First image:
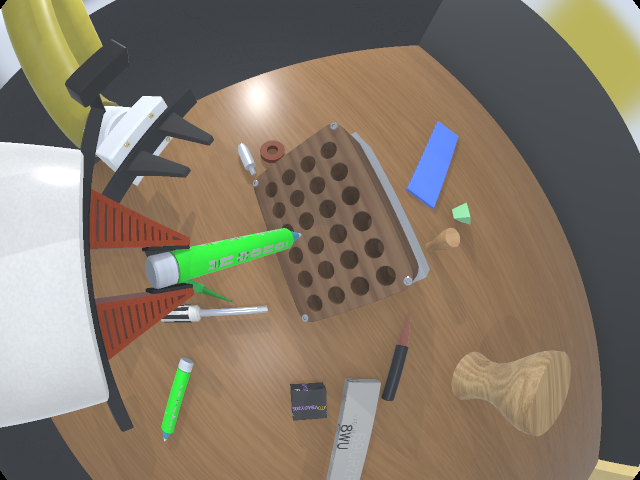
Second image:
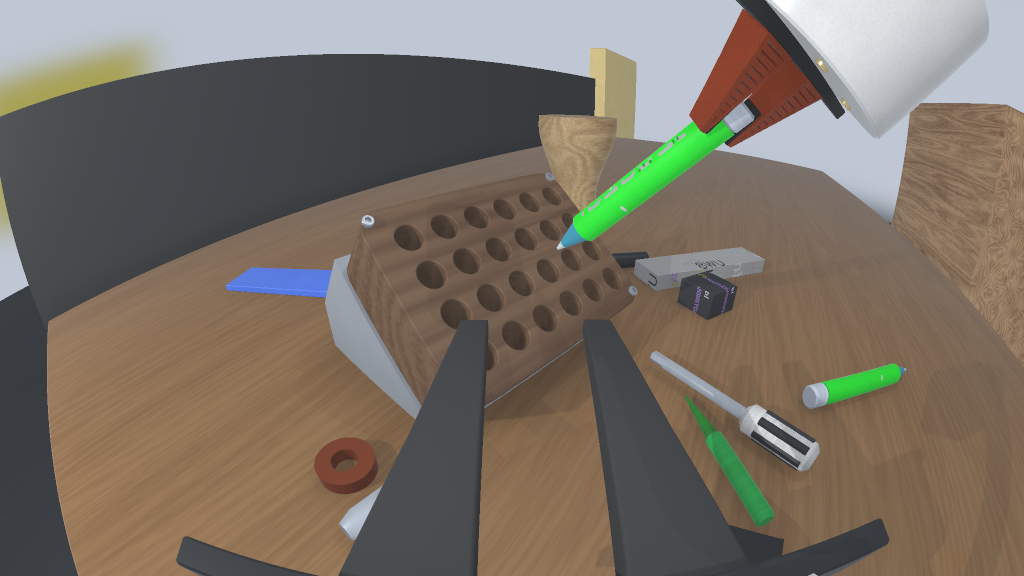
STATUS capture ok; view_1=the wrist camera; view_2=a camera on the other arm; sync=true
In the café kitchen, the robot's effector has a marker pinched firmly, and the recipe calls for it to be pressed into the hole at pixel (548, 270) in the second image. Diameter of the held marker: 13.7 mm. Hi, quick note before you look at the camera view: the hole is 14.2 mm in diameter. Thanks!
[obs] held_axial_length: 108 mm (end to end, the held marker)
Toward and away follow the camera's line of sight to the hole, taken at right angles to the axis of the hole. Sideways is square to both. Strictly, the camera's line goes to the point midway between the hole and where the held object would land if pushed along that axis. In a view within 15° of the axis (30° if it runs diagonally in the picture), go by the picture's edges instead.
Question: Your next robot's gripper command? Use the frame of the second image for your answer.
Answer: Swing the marker's rear end 5.5° toward the top of the picture and 5.6° toward the viewer, pivoting on its leading end. Shift the marker 4.7 mm toward the bottom of the picture and 6.8 mm away from the viewer. Then slide it straight in.
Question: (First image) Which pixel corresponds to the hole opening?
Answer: (315, 245)
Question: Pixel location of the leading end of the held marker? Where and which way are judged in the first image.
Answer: (300, 234)
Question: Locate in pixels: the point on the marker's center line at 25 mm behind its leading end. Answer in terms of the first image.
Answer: (278, 240)
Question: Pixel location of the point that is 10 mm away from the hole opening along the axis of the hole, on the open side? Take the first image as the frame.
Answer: (308, 245)
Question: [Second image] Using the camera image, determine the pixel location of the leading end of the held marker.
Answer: (557, 248)
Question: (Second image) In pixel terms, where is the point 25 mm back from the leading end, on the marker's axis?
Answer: (594, 220)
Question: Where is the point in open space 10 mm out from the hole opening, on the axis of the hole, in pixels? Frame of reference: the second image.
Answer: (559, 260)
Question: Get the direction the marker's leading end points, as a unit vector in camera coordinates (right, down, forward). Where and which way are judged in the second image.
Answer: [-0.59, 0.45, 0.67]
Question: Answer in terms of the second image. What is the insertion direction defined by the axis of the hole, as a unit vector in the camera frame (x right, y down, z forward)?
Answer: [-0.47, 0.48, 0.74]
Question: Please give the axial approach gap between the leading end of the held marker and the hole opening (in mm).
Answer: 20.3 mm
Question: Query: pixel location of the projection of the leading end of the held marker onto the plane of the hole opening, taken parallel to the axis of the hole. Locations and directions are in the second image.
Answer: (536, 269)
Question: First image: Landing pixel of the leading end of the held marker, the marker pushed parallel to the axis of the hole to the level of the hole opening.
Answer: (314, 234)
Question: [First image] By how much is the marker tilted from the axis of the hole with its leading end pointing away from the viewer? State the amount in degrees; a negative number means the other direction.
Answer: -1.3
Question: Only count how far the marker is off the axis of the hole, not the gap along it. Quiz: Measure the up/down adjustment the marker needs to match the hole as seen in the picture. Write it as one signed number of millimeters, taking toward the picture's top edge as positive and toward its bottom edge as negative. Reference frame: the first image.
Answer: -8.3 mm
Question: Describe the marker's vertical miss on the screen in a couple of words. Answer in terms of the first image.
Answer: Too far up
